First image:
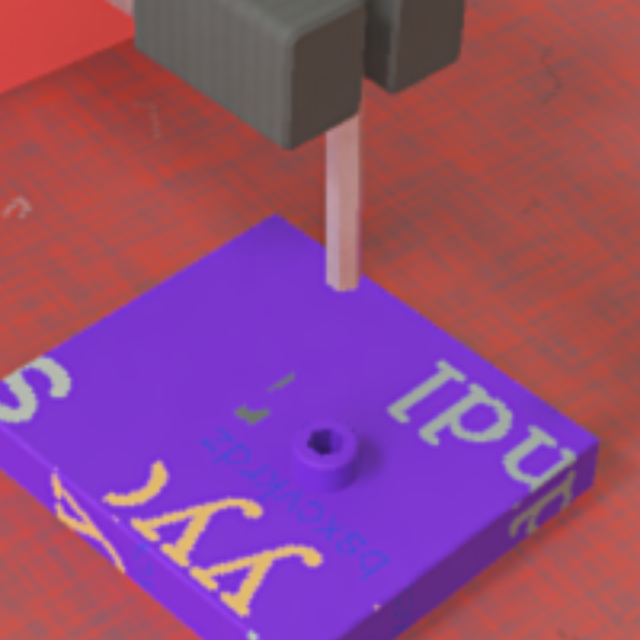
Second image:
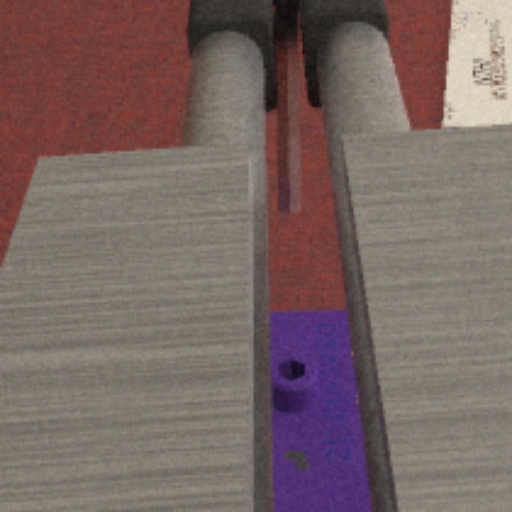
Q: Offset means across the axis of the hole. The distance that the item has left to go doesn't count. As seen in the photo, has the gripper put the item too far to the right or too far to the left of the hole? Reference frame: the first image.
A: It has put it too far to the right.
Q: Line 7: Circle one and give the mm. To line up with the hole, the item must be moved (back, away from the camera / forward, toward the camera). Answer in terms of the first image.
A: Back, away from the camera, 2.1 mm
